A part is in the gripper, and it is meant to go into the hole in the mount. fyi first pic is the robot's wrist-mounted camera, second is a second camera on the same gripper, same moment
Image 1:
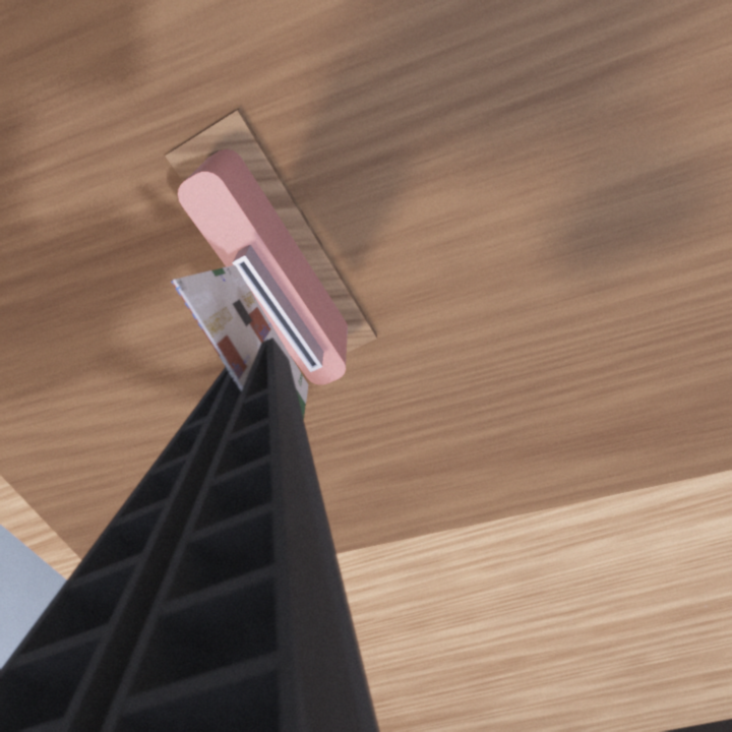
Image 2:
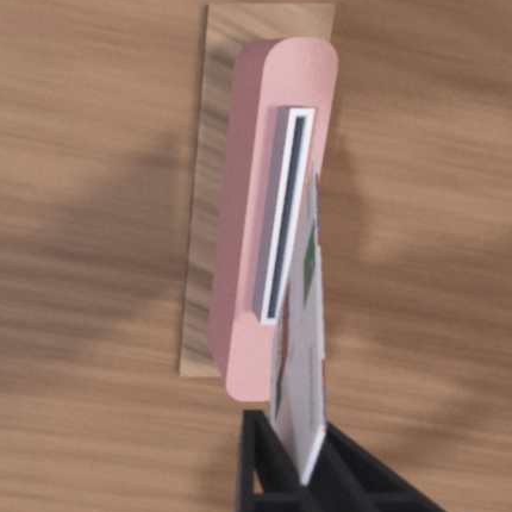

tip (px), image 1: (272, 327)
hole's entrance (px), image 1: (279, 317)
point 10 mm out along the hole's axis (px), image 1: (276, 329)
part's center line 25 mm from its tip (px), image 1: (265, 337)
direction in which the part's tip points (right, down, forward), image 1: [-0.07, -0.22, 0.97]
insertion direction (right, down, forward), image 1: [0.00, -0.55, 0.83]
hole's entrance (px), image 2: (285, 225)
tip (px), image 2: (292, 260)
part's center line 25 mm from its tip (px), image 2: (291, 318)
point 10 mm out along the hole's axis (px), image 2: (295, 234)
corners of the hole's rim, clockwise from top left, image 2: (296, 118), (305, 118), (275, 317), (267, 317)
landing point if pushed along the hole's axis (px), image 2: (274, 242)
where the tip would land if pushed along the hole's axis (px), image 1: (278, 306)
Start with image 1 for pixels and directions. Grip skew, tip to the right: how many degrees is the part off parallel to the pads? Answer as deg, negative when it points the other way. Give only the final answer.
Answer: -13
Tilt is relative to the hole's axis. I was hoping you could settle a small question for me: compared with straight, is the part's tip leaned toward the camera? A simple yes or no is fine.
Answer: No
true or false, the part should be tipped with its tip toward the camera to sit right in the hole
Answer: true
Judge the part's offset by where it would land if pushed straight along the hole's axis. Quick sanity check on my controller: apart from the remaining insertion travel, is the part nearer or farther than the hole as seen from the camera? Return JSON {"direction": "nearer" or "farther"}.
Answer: {"direction": "nearer"}
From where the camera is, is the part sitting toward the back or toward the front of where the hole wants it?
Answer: front
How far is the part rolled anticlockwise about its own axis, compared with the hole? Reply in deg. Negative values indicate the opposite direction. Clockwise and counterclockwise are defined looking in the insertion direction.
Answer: 0
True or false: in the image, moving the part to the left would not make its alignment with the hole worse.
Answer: False
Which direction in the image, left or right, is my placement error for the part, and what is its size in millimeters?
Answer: Left, 2.0 mm
